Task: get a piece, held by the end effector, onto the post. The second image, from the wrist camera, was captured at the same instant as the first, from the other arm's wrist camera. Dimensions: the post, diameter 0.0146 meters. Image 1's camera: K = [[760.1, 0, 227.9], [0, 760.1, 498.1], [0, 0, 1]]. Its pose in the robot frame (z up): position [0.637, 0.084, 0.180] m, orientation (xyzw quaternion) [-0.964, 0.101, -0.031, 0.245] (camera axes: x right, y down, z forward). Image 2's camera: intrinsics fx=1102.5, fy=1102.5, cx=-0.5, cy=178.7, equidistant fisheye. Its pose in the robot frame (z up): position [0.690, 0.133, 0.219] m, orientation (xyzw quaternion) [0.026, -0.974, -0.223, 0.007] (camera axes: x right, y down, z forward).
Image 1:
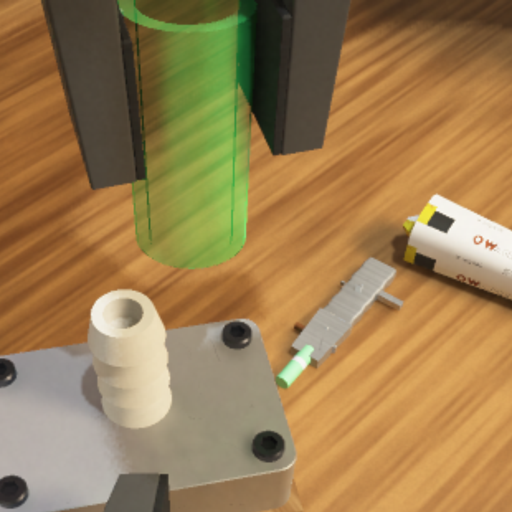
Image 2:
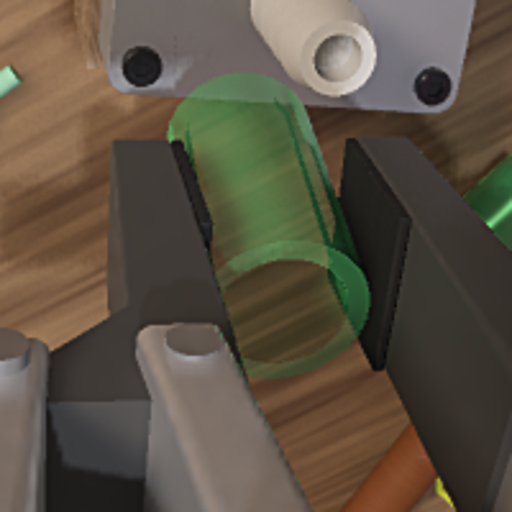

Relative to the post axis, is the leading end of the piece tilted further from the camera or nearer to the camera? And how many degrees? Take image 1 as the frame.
8° nearer
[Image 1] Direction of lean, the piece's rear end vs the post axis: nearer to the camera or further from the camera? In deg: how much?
8° further
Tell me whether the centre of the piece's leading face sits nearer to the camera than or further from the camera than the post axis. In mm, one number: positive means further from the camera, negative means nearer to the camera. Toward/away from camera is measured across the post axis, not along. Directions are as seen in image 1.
11.5
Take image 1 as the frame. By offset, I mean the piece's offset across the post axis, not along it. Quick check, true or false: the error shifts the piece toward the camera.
False
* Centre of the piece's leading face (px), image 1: (191, 235)
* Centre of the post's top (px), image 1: (123, 313)
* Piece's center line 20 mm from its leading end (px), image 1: (189, 126)
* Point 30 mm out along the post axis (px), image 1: (99, 169)
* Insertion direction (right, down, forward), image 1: [-0.01, 0.48, 0.88]
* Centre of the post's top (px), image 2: (338, 58)
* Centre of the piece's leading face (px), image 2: (238, 135)
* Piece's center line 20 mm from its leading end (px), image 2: (260, 219)
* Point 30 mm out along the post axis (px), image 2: (408, 144)
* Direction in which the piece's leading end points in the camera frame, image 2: [0.05, -0.55, 0.83]
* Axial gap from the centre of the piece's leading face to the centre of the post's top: 6.0 mm
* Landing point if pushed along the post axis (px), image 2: (230, 118)
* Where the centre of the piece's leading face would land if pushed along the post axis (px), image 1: (192, 260)
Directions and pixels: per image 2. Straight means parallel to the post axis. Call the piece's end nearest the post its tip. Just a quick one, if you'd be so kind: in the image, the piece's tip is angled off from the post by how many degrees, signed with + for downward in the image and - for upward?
-8°
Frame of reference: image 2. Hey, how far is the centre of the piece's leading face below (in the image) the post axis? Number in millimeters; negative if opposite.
9.4
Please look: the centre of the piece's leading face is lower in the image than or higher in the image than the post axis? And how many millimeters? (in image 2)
9.4 mm lower
